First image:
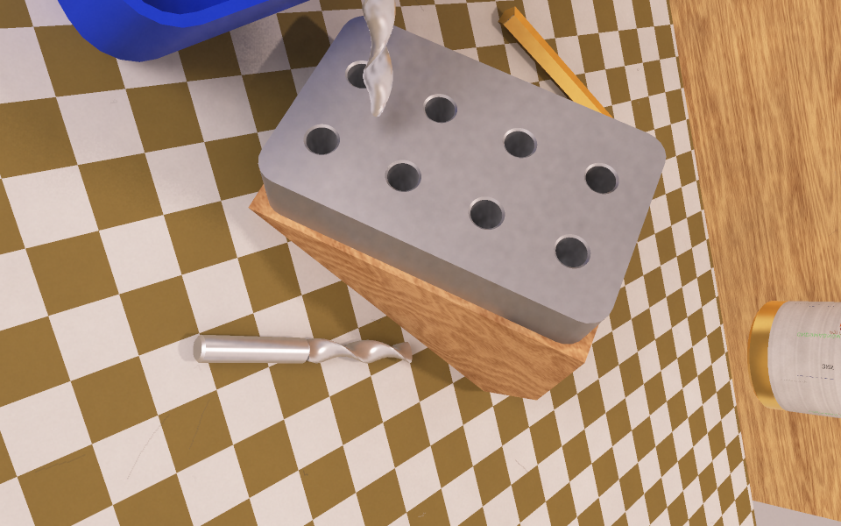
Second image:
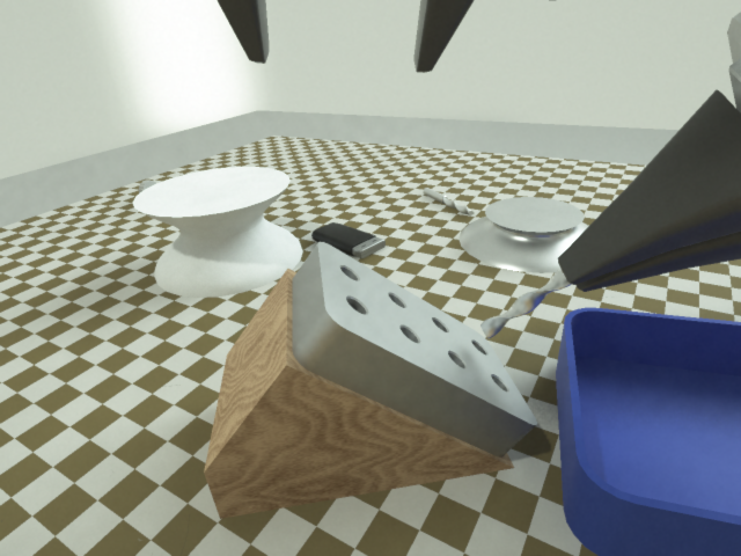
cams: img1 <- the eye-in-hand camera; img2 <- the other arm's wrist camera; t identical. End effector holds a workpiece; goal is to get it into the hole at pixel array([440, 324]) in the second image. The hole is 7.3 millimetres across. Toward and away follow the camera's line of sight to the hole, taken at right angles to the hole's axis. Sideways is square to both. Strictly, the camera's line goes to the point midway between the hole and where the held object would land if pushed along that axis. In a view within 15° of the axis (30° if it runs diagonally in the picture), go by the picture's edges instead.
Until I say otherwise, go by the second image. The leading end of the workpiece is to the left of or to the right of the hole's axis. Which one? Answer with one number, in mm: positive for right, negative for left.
13.4
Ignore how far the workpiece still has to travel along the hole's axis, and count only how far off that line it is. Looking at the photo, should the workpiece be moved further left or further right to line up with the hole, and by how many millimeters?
Further left, 13.4 mm
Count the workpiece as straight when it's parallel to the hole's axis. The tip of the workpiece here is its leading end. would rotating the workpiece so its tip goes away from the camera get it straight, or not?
no
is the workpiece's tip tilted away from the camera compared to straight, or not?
yes
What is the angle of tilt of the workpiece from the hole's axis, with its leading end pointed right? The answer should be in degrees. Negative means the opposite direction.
-12
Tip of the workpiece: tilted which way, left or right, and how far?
12° to the left
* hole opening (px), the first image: (403, 175)
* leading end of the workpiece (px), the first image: (377, 107)
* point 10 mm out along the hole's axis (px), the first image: (405, 152)
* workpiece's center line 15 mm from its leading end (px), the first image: (378, 50)
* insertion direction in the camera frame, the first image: [-0.08, 0.38, 0.92]
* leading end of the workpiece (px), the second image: (484, 331)
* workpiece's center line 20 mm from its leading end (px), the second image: (530, 300)
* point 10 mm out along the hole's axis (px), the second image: (457, 305)
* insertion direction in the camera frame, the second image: [-0.59, 0.75, 0.31]
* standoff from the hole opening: 9.3 mm
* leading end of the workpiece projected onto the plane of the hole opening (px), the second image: (468, 349)
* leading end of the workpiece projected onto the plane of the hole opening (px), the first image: (376, 130)
